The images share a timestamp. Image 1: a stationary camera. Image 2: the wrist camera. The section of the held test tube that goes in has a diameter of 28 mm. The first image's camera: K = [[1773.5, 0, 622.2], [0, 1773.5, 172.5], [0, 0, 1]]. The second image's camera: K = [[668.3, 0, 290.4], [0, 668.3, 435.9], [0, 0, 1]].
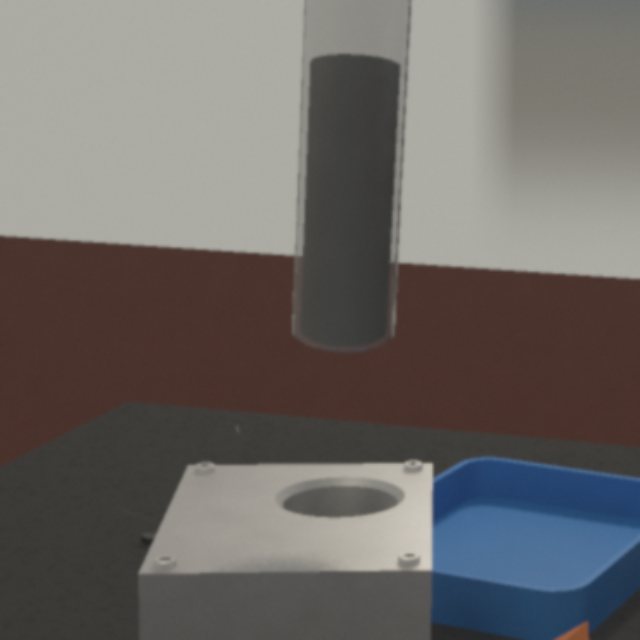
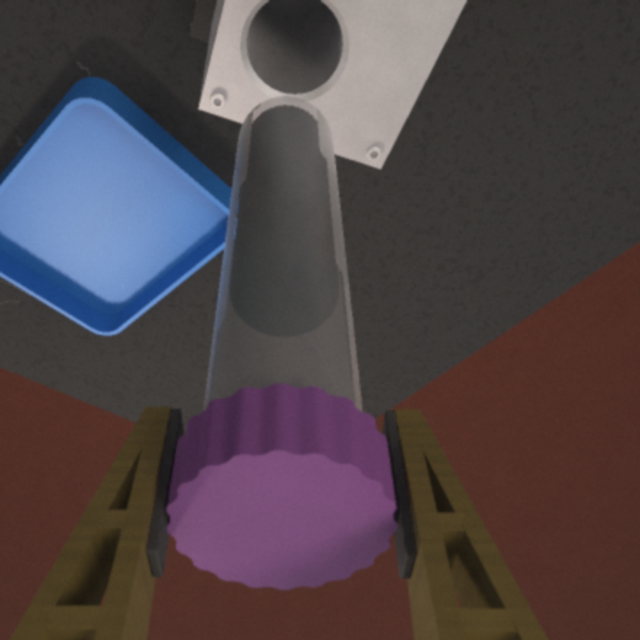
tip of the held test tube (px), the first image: [343, 335]
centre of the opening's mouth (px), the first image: [340, 496]
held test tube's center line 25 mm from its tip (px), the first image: [347, 249]
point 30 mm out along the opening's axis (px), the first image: [340, 390]
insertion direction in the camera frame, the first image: [-0.02, 0.99, 0.14]
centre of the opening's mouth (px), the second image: [294, 49]
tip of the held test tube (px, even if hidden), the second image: [285, 144]
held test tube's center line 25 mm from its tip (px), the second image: [285, 183]
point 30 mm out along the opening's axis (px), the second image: [294, 97]
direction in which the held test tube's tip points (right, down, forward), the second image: [0.00, -0.72, 0.69]
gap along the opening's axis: 43.9 mm
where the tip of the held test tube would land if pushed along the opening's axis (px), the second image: [286, 70]
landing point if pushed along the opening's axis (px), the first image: [342, 488]

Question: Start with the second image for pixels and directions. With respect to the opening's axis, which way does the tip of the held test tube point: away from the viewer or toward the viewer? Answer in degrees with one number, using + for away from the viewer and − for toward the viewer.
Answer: +9

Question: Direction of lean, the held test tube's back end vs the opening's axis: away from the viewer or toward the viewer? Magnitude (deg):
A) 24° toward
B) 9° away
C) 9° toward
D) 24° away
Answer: C

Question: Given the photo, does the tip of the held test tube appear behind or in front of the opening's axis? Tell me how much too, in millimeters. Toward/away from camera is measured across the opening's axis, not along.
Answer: behind, 6.7 mm

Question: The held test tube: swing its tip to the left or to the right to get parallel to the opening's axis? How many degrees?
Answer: 0°
